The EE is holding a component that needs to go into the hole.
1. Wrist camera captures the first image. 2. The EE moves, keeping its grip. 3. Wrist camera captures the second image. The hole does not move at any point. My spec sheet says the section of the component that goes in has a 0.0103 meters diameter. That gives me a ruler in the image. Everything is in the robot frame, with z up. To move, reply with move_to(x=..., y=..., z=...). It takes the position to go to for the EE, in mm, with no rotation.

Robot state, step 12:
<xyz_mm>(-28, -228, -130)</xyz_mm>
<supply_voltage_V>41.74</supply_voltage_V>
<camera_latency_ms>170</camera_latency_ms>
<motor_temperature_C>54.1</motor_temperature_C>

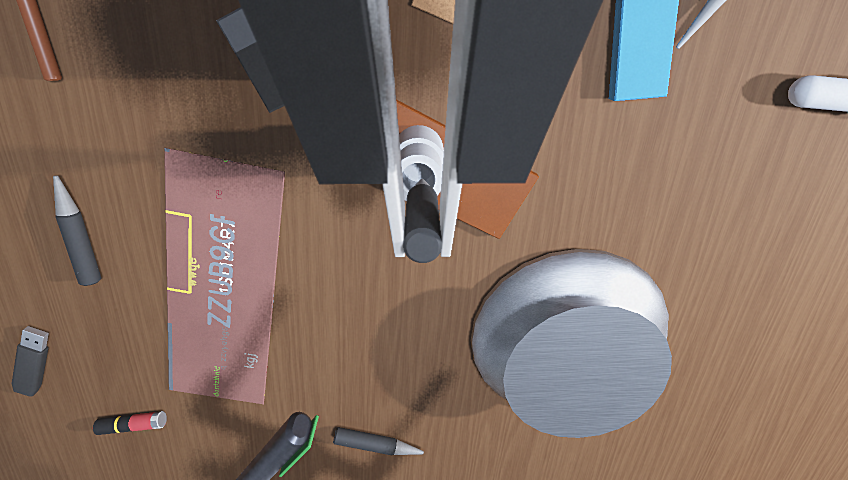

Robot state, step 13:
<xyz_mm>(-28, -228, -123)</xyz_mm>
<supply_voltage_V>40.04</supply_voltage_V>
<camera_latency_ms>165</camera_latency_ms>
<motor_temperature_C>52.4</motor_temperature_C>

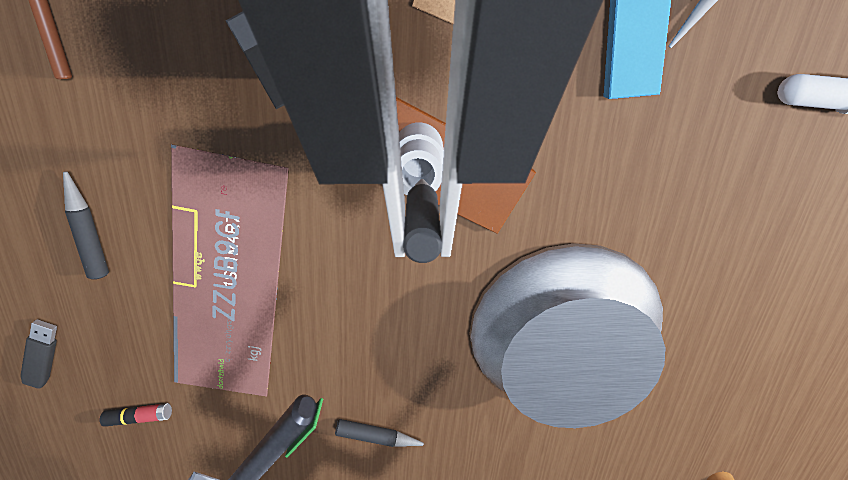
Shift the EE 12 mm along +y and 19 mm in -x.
move_to(x=-47, y=-216, z=-123)
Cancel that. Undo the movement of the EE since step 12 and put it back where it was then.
move_to(x=-28, y=-228, z=-130)
